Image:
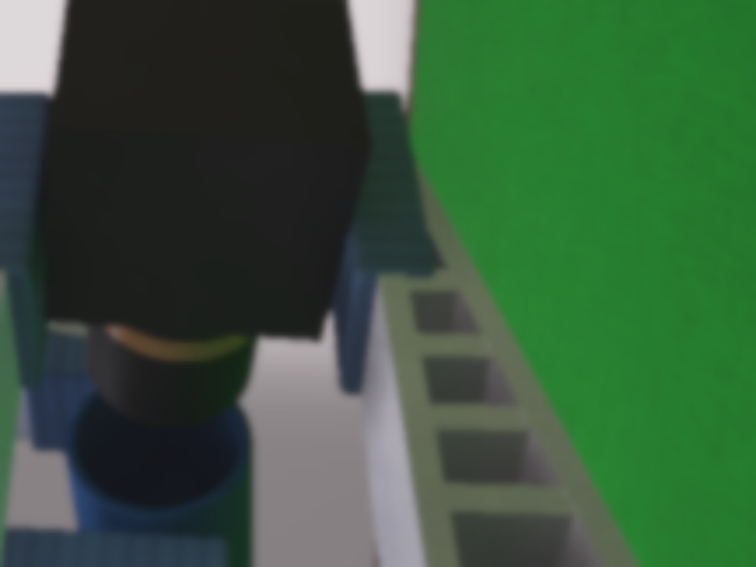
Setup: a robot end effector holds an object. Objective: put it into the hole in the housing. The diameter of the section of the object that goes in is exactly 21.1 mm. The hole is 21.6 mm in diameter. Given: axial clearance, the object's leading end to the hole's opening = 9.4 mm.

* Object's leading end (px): (167, 362)
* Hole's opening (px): (157, 437)
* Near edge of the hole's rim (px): (162, 508)
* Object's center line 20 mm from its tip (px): (182, 252)
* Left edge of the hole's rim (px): (74, 443)
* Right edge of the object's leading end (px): (246, 363)
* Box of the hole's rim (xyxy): [74, 373, 241, 508]
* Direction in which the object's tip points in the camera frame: [-0.03, 0.73, 0.68]
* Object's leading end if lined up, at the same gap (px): (153, 390)
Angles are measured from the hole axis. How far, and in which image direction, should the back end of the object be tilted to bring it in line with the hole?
7° to the left
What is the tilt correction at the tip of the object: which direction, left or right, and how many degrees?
Right, 7°
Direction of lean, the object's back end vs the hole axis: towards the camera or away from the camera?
Towards
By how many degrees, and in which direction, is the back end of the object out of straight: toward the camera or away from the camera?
2°, toward the camera
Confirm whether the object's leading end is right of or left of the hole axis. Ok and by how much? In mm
2 mm right
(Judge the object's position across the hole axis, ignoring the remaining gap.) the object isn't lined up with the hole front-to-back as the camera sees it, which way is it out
back, away from the camera
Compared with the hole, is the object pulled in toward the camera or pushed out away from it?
Pushed out
